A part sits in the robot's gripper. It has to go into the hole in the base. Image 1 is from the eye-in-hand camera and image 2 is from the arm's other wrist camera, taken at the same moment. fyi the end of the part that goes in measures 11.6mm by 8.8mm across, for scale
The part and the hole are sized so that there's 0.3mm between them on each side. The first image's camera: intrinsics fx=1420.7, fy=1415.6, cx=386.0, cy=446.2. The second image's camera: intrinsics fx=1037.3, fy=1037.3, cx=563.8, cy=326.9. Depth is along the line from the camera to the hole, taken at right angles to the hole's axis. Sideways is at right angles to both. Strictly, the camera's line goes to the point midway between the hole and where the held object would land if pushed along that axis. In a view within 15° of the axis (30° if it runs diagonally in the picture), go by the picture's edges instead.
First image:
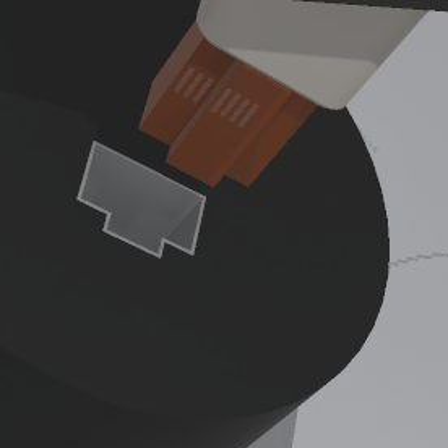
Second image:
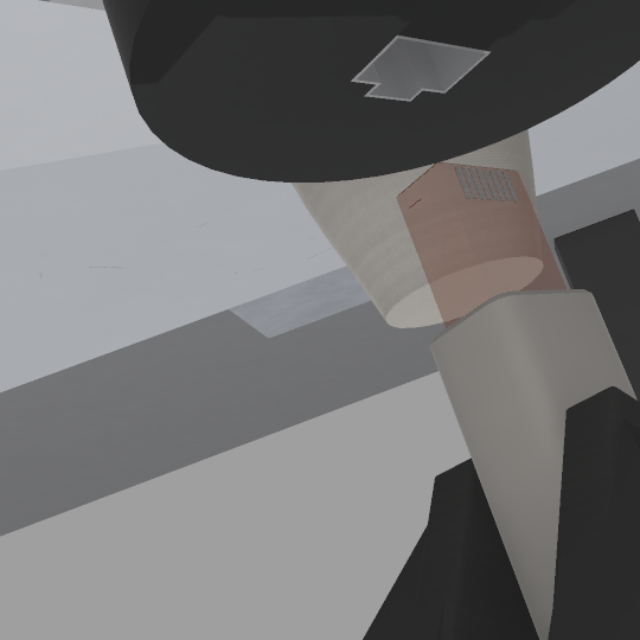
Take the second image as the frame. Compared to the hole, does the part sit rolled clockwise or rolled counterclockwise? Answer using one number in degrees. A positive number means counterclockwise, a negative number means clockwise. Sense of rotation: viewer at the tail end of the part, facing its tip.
-2
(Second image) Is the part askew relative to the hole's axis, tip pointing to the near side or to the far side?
far side
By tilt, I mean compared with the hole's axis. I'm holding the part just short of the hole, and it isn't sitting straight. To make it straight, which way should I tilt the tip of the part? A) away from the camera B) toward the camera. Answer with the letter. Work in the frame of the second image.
B
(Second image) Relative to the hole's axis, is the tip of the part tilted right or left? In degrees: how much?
left, 1 degree
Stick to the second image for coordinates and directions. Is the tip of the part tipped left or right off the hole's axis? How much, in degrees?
left, 1 degree
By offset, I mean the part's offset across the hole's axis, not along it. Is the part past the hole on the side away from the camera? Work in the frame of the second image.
Yes
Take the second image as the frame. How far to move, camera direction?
0.6 mm toward the camera.
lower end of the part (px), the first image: (199, 135)
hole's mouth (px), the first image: (143, 198)
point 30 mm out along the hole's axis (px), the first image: (294, 18)
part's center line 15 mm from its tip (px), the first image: (277, 35)
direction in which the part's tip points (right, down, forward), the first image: [-0.55, 0.43, 0.72]
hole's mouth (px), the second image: (422, 66)
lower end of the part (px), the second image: (457, 182)
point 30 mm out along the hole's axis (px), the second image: (525, 331)
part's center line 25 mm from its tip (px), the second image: (548, 408)
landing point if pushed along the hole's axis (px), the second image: (415, 71)
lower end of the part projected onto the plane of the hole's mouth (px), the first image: (140, 206)
